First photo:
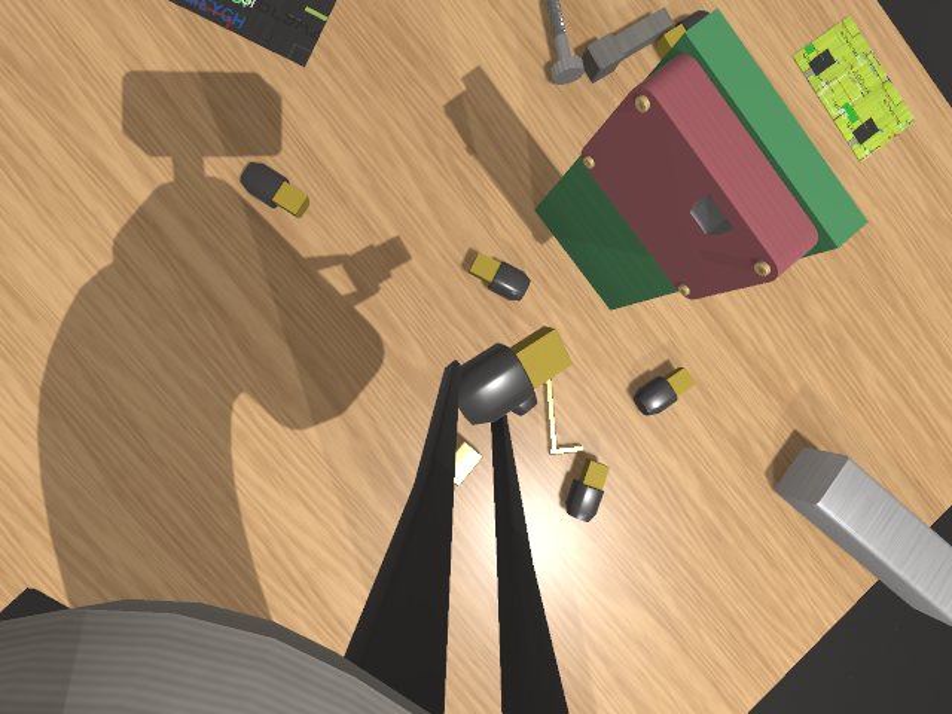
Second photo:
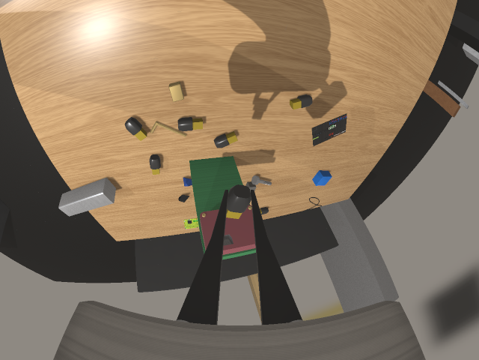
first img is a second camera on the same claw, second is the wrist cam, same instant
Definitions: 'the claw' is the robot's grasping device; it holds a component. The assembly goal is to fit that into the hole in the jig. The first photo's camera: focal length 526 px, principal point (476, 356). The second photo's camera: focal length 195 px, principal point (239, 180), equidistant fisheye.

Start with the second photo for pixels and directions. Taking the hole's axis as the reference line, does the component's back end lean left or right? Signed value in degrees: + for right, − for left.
+8
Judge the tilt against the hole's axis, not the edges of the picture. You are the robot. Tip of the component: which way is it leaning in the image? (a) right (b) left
b
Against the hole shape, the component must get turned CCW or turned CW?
CCW
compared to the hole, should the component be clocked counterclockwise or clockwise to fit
counterclockwise
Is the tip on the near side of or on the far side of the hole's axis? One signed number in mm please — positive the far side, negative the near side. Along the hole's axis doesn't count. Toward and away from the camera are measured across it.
+0.8
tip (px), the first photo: (554, 343)
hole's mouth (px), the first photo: (709, 217)
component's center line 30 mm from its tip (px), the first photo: (474, 395)
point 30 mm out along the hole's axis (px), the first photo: (641, 273)
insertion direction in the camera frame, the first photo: [0.77, -0.62, 0.12]
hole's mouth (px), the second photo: (226, 239)
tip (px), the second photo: (232, 212)
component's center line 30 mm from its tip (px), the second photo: (240, 194)
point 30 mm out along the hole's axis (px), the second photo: (228, 229)
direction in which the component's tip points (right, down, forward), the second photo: [-0.25, 0.60, 0.76]
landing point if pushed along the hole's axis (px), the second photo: (226, 239)
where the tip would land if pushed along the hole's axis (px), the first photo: (707, 217)
